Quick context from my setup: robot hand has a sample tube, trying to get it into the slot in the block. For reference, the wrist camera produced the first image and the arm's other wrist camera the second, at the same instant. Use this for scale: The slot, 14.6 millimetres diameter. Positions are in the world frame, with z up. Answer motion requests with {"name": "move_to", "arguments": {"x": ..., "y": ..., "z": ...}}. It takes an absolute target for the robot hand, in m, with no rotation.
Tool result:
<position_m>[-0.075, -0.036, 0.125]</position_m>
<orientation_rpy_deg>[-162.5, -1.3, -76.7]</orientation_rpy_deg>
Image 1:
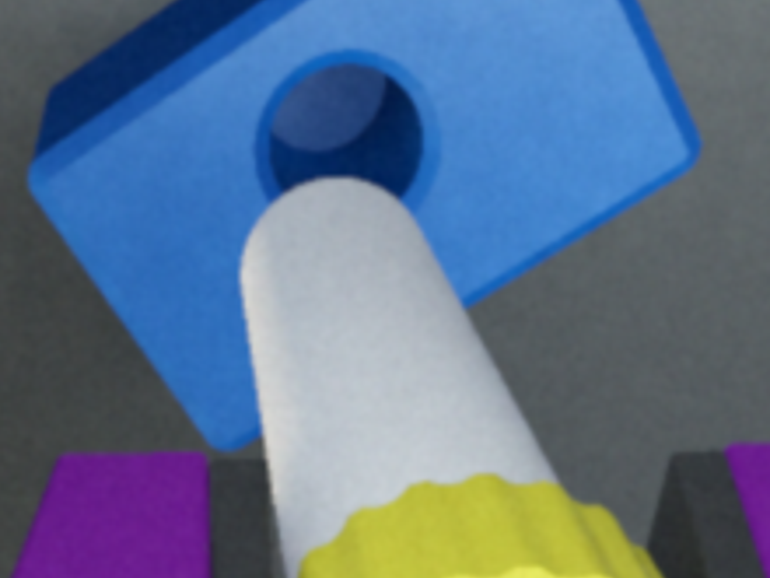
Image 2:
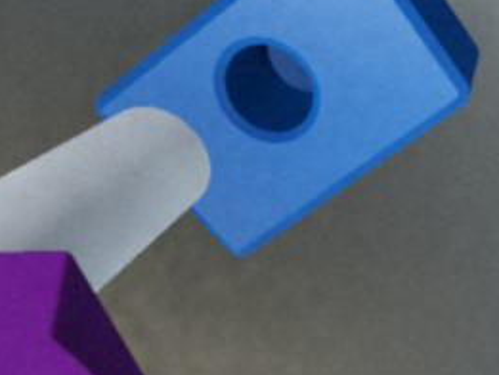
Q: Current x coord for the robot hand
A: -0.075 m
